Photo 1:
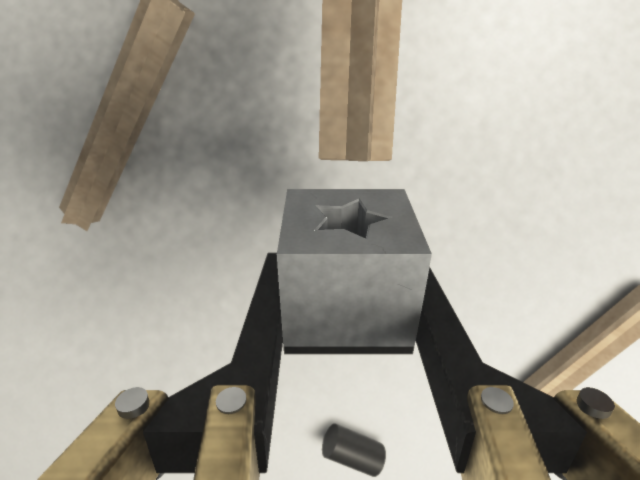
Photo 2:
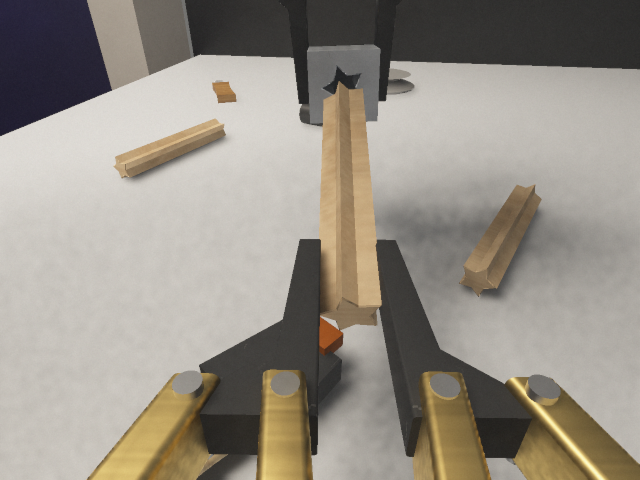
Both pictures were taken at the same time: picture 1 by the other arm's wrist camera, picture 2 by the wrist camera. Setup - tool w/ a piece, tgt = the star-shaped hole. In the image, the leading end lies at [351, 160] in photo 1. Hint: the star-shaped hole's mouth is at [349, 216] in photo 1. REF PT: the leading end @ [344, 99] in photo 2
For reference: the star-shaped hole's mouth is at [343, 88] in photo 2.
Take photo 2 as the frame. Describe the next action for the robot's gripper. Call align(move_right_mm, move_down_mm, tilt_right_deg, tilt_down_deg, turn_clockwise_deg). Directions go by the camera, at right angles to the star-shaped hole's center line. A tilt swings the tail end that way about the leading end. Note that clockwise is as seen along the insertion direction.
align(0.0, -2.4, 1, -19, -2)
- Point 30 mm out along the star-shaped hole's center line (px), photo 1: [356, 74]
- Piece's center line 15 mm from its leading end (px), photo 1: [354, 85]
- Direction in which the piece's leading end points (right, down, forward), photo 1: [-0.02, 0.97, 0.23]
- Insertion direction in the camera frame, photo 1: [0.00, 0.84, 0.54]
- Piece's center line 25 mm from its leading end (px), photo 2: [345, 136]
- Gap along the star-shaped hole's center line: 12.5 mm
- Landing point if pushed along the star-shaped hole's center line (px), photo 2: [343, 93]
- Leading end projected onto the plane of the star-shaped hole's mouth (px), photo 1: [349, 211]

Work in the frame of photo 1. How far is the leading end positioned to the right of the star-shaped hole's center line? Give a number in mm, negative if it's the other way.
-0.1
